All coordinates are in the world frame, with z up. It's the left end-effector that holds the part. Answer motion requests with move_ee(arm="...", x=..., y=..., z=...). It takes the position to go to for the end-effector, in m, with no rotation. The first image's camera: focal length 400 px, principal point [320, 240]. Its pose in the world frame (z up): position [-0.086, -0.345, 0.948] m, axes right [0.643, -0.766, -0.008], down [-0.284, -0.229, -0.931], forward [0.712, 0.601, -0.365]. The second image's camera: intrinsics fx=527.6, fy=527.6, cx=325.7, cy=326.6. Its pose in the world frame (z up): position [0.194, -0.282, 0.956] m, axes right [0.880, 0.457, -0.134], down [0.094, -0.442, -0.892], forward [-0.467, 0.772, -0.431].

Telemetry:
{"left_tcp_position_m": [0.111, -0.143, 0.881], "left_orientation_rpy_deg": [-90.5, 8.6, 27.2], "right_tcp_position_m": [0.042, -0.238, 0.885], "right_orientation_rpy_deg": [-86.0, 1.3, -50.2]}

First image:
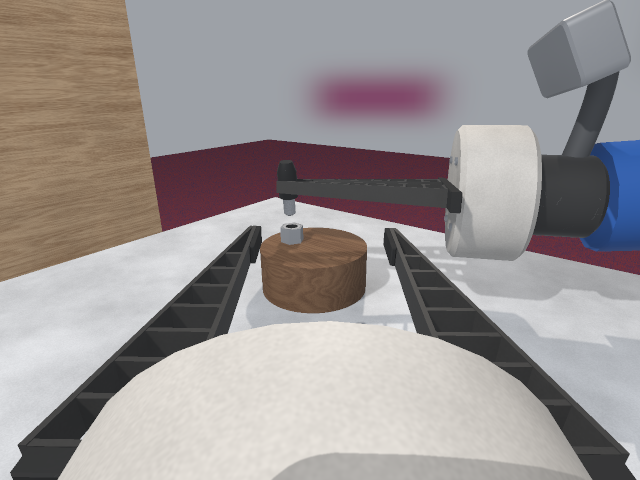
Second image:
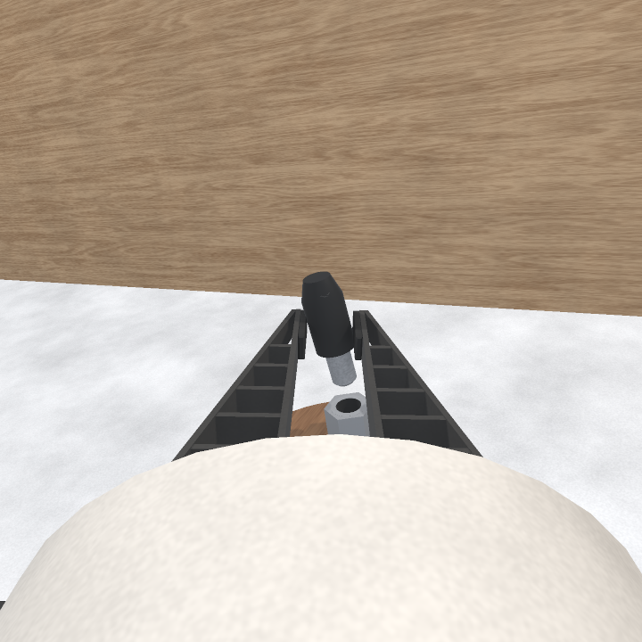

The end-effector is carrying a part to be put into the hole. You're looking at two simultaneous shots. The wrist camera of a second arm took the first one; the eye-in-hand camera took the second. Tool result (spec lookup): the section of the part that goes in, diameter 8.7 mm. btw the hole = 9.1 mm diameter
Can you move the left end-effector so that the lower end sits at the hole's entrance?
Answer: move_ee(arm="left", x=0.111, y=-0.144, z=0.872)
